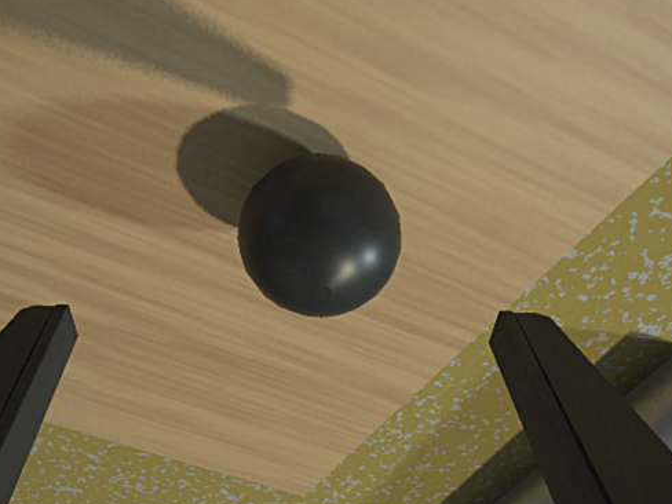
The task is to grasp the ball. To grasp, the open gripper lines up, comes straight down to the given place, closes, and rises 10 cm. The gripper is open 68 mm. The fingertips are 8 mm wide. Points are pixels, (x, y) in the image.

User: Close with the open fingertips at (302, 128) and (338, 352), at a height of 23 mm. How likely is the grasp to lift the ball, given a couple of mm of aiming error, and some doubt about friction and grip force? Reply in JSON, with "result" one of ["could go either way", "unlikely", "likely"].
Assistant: {"result": "likely"}
